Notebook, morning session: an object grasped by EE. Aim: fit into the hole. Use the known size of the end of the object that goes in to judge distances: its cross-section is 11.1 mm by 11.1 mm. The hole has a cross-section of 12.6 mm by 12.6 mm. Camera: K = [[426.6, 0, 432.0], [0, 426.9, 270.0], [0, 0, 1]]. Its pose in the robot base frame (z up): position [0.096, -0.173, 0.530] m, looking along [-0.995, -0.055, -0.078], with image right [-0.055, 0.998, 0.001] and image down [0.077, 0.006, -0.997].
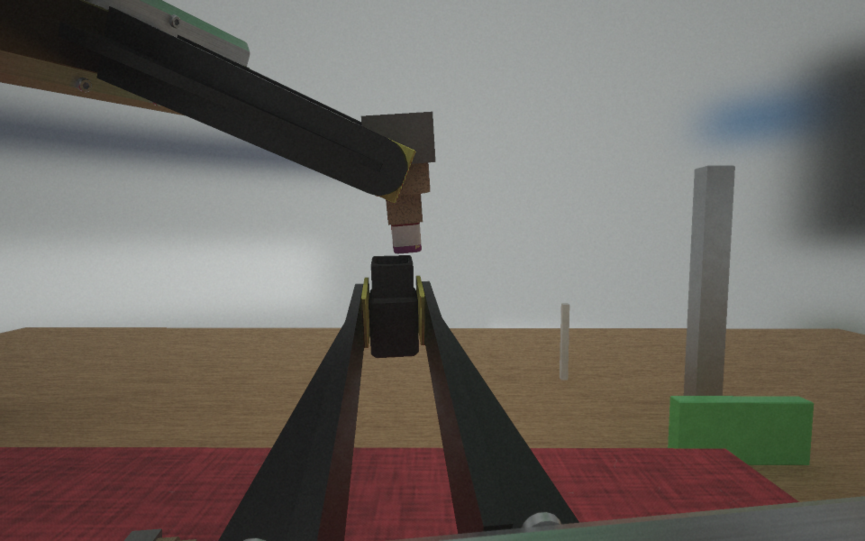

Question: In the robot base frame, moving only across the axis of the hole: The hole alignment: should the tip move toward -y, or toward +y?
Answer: -y
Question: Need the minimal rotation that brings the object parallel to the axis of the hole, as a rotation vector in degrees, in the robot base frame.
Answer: [-3, -3, 1]
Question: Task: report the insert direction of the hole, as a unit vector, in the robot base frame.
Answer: [-0.18, 0.00, -0.98]
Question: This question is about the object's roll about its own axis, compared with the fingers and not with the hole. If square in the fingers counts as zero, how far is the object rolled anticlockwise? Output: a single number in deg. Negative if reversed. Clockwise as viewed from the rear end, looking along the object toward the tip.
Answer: 17
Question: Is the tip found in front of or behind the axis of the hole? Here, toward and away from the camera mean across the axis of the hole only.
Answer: Behind
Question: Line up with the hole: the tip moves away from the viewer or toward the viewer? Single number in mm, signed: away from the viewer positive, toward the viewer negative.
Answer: -8
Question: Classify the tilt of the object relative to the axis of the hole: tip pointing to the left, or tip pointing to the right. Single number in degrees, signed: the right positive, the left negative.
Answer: 3
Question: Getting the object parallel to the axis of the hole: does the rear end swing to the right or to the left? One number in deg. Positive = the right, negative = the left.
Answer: 3
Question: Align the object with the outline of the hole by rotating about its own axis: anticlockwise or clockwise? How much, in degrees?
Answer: 1 degree clockwise
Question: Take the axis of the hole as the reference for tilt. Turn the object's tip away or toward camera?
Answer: toward
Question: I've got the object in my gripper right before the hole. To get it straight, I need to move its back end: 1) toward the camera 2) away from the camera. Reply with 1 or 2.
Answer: 2
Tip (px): [407, 249]
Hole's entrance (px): [391, 259]
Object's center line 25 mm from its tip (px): [401, 186]
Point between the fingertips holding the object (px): [413, 177]
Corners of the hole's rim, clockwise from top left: [375, 256], [407, 255], [409, 263], [374, 264]
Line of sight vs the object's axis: 75 degrees
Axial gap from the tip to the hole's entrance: 2 mm
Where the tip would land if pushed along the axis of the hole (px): [407, 254]
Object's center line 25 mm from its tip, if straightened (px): [405, 186]
